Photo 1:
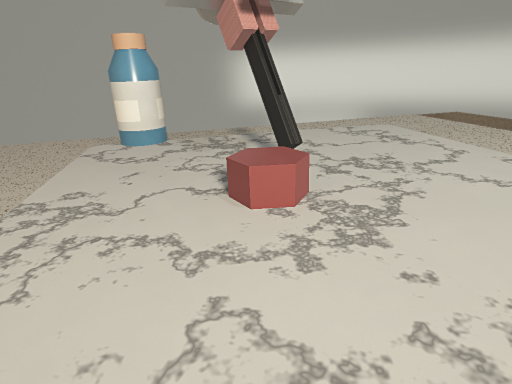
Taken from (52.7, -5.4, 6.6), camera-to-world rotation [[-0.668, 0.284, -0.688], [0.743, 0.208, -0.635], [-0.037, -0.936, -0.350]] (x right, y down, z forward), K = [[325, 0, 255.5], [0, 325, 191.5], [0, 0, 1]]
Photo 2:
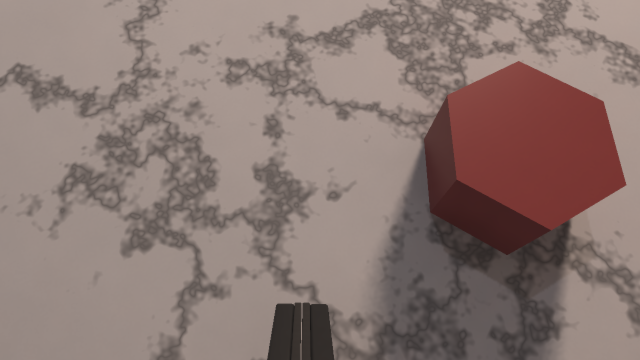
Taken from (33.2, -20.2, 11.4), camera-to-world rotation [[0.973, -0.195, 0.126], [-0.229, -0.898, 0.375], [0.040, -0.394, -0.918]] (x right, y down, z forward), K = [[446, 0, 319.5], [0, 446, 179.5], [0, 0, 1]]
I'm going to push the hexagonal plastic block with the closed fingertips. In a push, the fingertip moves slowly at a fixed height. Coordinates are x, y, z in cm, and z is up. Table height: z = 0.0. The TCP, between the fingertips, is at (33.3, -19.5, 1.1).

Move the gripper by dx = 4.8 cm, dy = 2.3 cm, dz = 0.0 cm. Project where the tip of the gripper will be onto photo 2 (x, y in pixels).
(469, 196)

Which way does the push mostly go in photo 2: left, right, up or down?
right

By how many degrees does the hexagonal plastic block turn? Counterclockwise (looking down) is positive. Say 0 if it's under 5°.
0

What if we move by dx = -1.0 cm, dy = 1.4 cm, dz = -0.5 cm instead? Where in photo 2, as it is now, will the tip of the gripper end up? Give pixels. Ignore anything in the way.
(249, 286)
